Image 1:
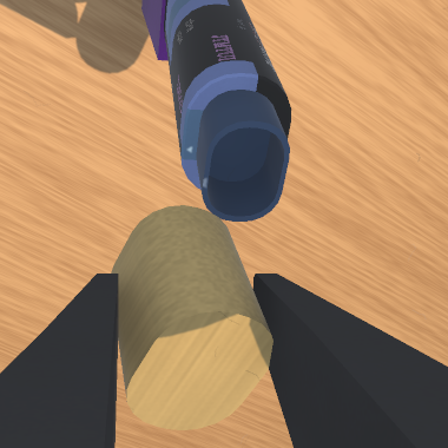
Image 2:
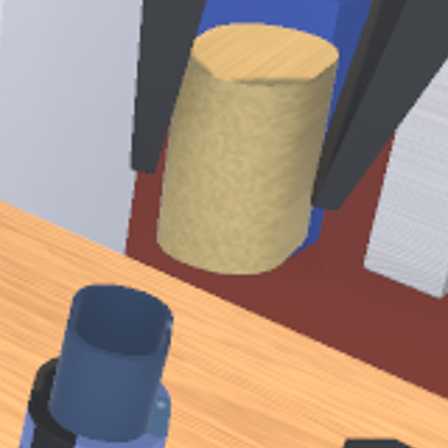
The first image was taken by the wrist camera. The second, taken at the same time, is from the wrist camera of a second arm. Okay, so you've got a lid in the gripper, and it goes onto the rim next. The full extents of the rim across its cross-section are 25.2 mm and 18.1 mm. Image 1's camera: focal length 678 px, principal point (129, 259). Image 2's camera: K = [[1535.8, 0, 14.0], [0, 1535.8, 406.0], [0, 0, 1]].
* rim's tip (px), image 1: (245, 173)
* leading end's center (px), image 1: (169, 263)
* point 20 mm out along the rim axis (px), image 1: (259, 223)
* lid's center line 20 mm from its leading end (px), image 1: (186, 324)
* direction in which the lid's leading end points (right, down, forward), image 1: [-0.11, -0.60, 0.80]
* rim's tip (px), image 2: (121, 320)
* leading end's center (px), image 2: (232, 236)
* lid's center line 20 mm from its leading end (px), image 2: (247, 130)
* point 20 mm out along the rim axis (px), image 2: (145, 219)
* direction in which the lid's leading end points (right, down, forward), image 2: [-0.06, 0.84, 0.54]
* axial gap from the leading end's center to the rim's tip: 12.7 mm
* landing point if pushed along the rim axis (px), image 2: (214, 297)
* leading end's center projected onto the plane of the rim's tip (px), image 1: (167, 230)

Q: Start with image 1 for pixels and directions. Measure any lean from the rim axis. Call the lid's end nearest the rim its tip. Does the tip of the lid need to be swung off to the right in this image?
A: Yes.

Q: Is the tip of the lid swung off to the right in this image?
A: No.

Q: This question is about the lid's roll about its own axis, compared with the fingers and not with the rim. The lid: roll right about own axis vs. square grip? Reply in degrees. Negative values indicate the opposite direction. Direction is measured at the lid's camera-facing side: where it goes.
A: +25

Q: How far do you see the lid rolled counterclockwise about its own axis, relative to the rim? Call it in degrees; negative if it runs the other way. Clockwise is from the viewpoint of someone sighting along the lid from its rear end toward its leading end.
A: -22

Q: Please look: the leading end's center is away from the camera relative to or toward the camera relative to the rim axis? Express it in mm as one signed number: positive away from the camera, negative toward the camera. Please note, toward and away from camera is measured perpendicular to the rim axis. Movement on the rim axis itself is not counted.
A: +11.4

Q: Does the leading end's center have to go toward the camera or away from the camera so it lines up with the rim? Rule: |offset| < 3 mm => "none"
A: toward

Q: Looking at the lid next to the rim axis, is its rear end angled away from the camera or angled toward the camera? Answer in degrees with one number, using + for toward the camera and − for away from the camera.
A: -2

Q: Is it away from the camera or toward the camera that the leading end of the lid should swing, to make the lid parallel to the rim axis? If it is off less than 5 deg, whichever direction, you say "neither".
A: neither
